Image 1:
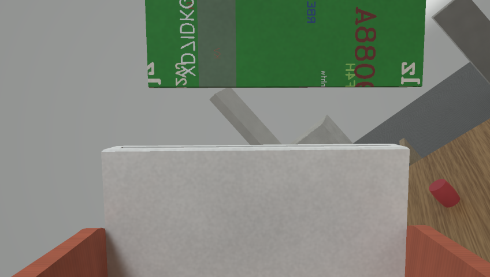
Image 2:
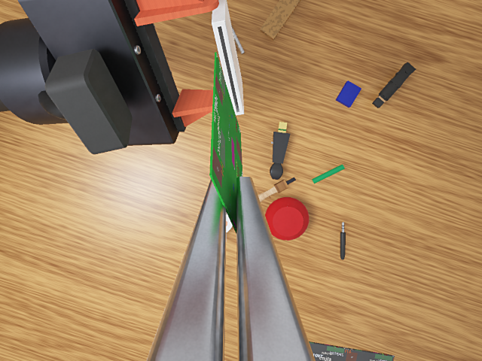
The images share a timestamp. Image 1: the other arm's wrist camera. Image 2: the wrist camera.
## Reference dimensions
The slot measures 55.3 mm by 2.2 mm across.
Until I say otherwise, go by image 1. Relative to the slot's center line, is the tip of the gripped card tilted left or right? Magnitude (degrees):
0.1 deg left
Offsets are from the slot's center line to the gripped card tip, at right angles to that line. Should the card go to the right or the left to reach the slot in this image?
The left
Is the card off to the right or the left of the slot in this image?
The right
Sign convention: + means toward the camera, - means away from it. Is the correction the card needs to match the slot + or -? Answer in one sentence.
The correction is -.
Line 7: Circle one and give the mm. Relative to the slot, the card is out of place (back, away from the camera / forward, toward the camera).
Forward, toward the camera, 1.4 mm
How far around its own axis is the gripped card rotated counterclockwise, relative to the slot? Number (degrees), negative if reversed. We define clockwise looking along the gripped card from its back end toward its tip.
3.4
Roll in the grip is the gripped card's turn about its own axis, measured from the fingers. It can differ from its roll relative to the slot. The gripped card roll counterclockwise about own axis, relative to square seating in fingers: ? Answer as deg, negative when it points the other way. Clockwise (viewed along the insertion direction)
14.5
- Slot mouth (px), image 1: (255, 146)
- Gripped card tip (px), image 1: (288, 87)
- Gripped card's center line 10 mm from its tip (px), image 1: (288, 35)
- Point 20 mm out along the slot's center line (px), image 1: (254, 47)
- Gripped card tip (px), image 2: (229, 95)
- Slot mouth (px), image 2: (229, 73)
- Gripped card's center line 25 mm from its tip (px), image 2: (229, 123)
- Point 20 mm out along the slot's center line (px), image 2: (230, 93)
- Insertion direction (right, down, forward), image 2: [-0.03, -0.75, 0.67]
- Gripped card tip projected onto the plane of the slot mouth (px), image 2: (228, 84)
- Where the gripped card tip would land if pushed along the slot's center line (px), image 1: (288, 147)
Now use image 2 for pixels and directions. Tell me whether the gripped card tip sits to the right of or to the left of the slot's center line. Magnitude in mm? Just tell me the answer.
0.6 mm left
